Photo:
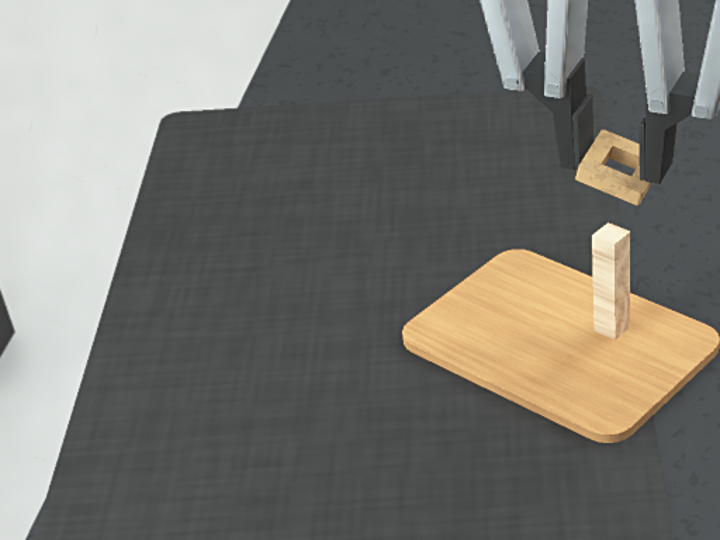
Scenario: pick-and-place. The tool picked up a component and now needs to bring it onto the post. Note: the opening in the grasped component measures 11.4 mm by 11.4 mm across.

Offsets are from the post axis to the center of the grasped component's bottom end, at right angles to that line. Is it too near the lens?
Yes
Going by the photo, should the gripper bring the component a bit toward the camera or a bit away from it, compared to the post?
A bit away from the camera, 2.1 mm.
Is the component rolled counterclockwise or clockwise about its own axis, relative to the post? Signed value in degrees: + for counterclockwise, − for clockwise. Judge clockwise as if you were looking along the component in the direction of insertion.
+16
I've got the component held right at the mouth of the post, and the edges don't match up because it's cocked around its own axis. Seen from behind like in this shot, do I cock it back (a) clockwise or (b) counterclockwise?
a
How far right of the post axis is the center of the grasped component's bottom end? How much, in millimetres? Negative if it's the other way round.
+2.7
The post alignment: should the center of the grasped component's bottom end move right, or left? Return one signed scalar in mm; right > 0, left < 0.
-2.7
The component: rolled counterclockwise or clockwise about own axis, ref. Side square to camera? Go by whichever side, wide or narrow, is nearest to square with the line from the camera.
Clockwise
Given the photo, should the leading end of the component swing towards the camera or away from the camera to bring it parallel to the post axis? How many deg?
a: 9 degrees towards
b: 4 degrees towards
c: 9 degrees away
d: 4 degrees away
a
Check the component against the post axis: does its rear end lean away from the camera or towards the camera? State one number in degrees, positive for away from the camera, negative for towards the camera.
-9
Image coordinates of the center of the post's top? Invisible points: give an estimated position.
(611, 233)
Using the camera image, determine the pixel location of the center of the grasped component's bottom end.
(618, 173)
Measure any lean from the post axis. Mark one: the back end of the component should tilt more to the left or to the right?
left
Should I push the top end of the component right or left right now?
Left
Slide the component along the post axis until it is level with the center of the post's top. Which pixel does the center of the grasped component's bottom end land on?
(618, 236)
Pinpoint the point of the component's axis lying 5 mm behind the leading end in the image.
(621, 162)
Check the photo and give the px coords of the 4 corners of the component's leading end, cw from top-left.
(598, 141), (660, 167), (638, 206), (574, 180)
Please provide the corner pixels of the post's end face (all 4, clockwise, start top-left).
(591, 235), (608, 222), (630, 231), (614, 244)
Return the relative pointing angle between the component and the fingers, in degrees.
16
